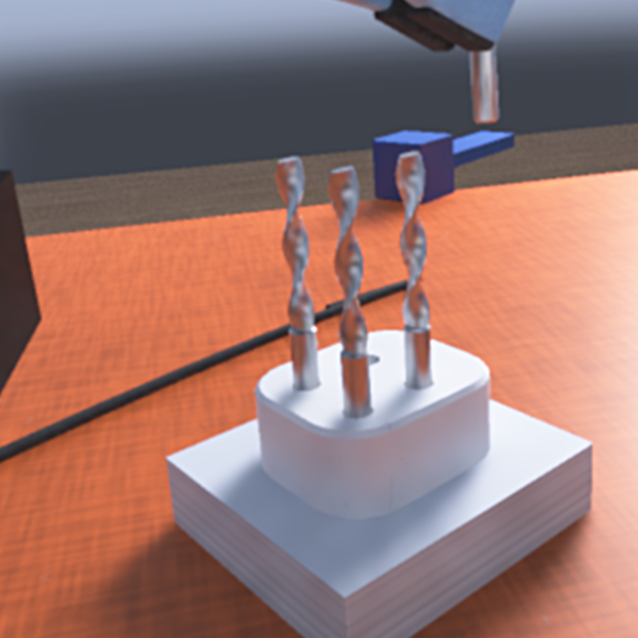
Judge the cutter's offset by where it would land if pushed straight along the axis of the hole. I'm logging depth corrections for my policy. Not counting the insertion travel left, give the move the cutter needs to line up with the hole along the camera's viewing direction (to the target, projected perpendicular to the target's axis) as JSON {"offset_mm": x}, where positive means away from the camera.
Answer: {"offset_mm": -14}
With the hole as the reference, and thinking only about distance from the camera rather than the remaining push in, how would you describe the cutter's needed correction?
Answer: Closer to the camera
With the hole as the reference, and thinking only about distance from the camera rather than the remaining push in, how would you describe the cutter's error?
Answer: Further from the camera than the target
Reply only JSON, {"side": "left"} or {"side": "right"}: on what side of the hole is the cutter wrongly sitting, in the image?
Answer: {"side": "right"}
